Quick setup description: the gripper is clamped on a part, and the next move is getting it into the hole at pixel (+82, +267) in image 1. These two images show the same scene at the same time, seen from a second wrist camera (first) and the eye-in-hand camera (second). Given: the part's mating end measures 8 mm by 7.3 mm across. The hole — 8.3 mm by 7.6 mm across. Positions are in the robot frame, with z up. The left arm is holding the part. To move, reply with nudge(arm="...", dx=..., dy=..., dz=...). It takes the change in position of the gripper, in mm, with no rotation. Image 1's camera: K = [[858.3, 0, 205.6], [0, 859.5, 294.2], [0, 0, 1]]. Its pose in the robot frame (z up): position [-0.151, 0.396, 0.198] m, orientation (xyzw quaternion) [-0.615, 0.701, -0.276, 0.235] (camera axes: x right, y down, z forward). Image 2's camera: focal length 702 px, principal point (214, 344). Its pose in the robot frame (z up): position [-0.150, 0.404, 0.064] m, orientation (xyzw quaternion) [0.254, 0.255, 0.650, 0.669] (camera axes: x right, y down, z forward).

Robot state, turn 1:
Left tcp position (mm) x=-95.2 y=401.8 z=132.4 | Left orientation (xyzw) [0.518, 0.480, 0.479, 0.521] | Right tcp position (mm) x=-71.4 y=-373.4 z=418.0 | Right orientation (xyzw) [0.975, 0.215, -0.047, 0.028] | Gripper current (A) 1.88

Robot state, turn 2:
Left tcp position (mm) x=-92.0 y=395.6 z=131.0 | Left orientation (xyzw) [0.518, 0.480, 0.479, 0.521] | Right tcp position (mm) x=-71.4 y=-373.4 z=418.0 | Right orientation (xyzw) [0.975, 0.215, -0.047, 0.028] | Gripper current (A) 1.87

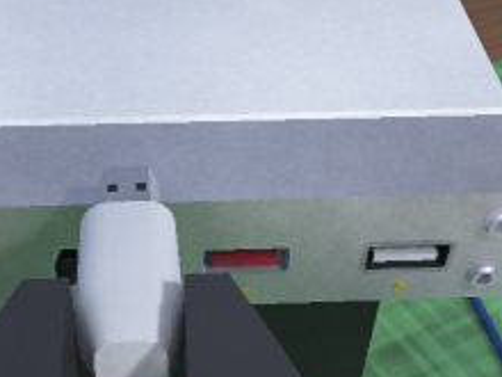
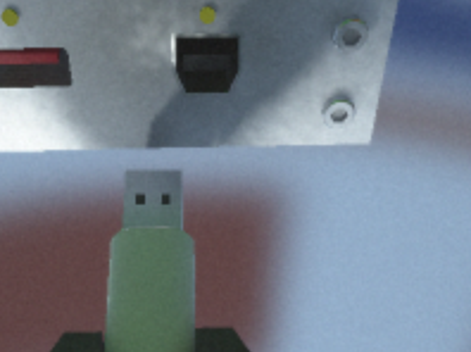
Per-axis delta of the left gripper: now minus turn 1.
x=3.2 y=-6.2 z=-1.4
